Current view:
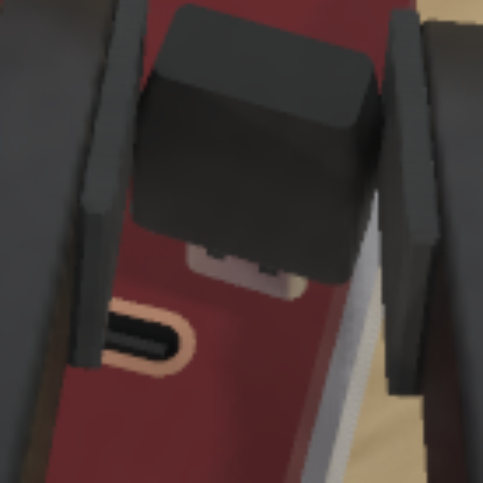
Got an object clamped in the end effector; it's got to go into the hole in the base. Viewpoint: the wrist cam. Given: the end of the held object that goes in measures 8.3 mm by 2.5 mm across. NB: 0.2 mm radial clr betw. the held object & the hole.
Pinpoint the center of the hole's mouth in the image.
[119, 333]

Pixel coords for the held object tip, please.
[246, 272]

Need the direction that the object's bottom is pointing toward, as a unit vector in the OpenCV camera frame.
[-0.06, 0.68, 0.73]

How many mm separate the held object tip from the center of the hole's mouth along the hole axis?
8.1 mm

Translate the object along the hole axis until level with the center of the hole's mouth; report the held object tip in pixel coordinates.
[243, 330]

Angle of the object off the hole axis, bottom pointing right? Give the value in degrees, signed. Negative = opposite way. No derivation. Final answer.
-2

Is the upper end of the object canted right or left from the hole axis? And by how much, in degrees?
2 degrees right

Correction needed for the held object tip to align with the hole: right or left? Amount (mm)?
8.7 mm left

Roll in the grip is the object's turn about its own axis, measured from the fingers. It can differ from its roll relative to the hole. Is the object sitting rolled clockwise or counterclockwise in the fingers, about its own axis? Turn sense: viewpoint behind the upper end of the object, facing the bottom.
clockwise

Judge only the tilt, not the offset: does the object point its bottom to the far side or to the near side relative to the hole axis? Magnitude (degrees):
1 degree to the near side

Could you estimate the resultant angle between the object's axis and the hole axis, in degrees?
2
